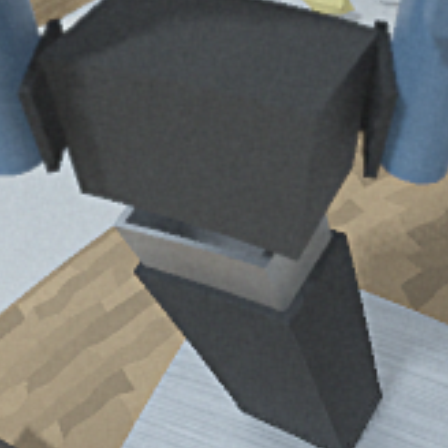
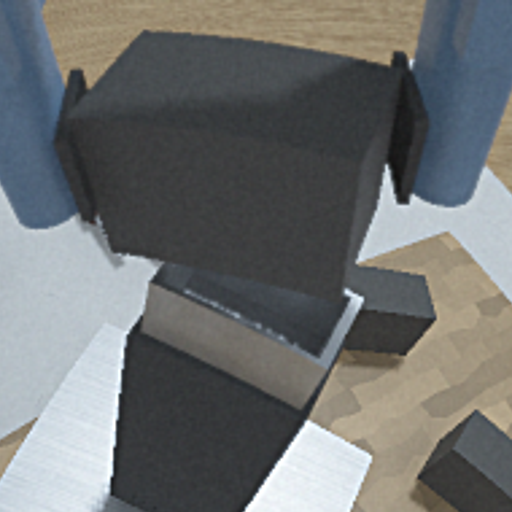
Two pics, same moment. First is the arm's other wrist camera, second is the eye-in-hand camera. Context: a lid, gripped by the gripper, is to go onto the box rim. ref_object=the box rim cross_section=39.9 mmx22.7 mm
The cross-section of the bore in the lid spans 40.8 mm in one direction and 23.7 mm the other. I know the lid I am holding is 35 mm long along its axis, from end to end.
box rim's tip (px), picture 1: (210, 204)
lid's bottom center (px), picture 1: (217, 175)
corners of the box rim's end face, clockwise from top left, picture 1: (165, 153), (318, 187), (265, 268), (112, 225)
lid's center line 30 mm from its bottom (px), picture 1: (210, 55)
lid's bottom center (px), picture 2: (246, 224)
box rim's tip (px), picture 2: (261, 287)
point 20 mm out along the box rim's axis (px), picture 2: (289, 223)
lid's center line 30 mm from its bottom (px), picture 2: (240, 104)
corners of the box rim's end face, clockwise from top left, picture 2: (199, 217), (364, 298), (327, 369), (148, 282)
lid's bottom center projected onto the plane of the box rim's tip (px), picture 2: (231, 267)
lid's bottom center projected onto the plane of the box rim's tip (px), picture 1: (237, 216)
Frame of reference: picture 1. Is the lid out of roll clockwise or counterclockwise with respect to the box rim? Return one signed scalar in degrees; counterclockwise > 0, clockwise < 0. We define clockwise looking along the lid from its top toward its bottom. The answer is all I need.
5
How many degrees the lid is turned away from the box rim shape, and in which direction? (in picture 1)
5° counterclockwise
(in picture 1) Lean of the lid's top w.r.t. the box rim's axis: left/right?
right
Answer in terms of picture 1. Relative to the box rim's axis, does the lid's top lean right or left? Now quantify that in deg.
right, 15°
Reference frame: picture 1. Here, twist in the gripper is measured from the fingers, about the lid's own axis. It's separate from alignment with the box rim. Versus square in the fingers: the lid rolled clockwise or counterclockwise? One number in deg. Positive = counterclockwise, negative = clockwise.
-22
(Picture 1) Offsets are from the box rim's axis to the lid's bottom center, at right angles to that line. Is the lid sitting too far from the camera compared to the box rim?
No
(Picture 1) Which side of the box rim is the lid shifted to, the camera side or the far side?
The camera side, 6.7 mm.
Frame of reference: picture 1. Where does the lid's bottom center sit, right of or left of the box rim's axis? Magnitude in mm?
right, 3.8 mm
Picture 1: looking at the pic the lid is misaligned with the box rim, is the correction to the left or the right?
to the left
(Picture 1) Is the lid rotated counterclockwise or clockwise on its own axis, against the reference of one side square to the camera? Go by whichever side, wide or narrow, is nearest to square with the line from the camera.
clockwise
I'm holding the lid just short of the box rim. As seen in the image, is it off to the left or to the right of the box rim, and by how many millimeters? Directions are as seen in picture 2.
To the left, 7.2 mm
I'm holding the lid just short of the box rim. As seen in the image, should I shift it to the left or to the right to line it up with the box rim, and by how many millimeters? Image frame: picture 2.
To the right, 7.2 mm
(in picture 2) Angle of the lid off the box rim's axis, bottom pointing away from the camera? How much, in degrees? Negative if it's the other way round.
6
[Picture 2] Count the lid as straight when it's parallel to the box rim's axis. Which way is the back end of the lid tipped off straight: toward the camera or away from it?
The back end is tipped toward the camera.
